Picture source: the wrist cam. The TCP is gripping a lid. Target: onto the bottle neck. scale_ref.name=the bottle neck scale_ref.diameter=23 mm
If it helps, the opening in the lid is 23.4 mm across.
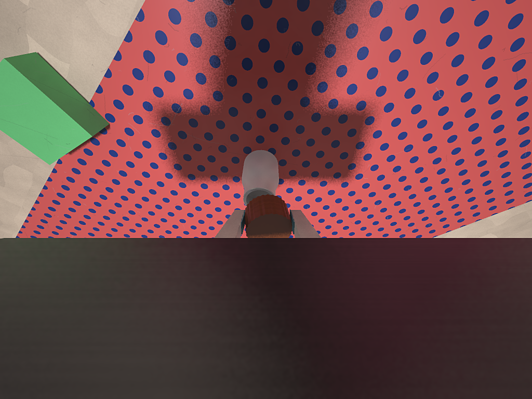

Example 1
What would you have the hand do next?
Tilt the lid's tail end 7 deg left and 4 deg to the far side, pivoting on its leading end. Move the lid 5 mm left and 1 mm to the far side. Then slide it straight on.
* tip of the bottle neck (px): (259, 200)
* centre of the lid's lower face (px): (266, 211)
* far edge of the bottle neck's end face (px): (259, 211)
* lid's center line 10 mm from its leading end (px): (268, 222)
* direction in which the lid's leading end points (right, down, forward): [-0.12, -0.62, 0.77]
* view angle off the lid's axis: 42 deg
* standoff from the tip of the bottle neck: 12 mm
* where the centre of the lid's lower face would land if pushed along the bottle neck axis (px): (266, 199)
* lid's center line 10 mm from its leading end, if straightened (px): (266, 222)
